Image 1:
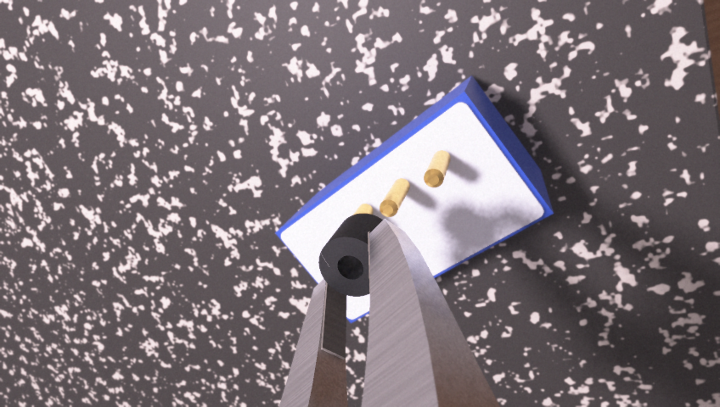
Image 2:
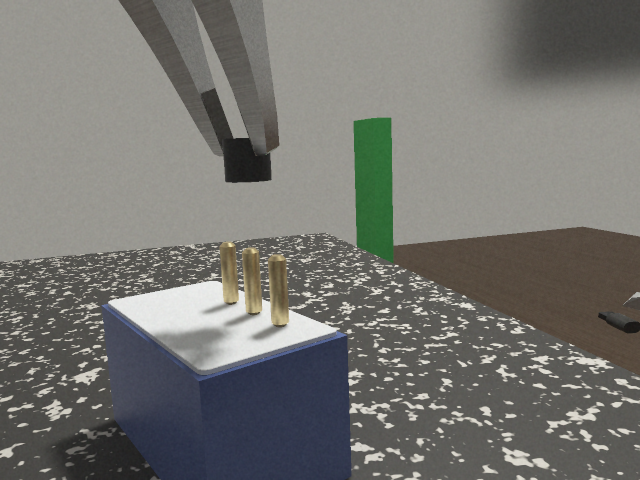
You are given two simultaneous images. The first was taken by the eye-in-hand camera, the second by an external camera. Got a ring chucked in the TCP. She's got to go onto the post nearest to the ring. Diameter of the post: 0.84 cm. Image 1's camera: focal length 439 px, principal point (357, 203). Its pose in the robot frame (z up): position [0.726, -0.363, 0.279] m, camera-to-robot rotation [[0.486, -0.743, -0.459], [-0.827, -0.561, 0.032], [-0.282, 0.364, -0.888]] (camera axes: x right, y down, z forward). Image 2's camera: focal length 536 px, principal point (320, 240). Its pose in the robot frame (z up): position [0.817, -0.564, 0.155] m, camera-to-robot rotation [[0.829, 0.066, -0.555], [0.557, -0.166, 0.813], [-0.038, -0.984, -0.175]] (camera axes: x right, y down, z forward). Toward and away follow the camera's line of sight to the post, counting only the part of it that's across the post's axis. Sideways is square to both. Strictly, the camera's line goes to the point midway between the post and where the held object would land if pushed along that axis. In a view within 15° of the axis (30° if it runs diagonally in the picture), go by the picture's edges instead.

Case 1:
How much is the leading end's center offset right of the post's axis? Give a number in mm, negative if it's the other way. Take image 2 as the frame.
1
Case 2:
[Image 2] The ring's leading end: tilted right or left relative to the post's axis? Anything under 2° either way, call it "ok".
ok
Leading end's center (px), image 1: (366, 240)
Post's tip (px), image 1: (387, 209)
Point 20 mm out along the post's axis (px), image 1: (376, 228)
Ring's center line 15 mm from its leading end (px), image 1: (354, 260)
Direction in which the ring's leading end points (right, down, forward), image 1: [0.28, -0.36, 0.89]
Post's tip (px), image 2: (250, 248)
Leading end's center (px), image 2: (248, 180)
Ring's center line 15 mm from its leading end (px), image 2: (246, 149)
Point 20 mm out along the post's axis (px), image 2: (247, 208)
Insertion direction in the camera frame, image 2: [0.04, 0.98, 0.17]
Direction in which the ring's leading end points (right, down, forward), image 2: [0.04, 0.98, 0.17]
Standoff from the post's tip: 33 mm
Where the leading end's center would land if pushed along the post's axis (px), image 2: (252, 248)
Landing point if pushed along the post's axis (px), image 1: (386, 207)
